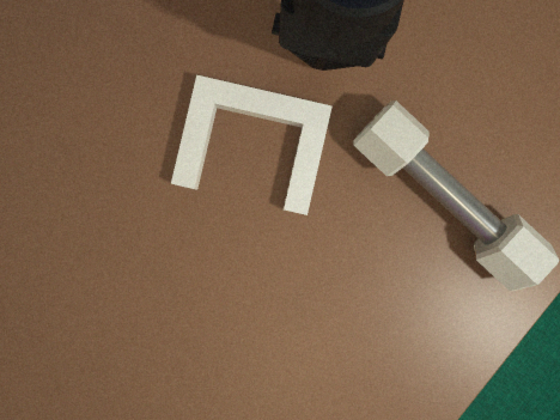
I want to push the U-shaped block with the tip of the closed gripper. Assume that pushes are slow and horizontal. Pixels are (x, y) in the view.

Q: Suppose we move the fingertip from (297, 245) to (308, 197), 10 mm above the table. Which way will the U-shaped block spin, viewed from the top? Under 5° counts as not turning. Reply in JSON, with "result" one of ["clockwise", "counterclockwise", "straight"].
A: {"result": "counterclockwise"}
